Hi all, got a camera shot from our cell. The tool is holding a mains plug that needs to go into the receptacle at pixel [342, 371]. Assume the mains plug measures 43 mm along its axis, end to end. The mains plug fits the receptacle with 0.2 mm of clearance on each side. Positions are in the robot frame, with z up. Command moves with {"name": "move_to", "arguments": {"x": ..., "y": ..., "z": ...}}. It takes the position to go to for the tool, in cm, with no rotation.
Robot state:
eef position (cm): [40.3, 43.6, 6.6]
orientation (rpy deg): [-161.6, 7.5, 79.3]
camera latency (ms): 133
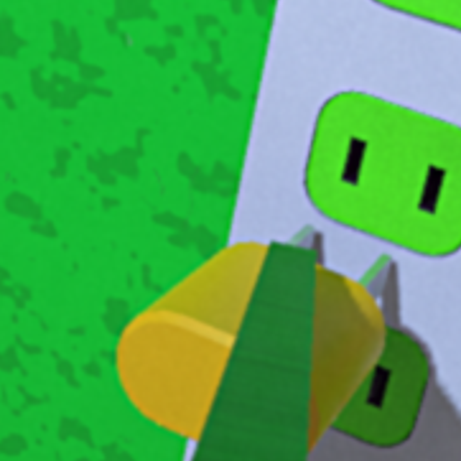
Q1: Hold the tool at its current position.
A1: {"name": "move_to", "arguments": {"x": 40.3, "y": 43.6, "z": 6.6}}
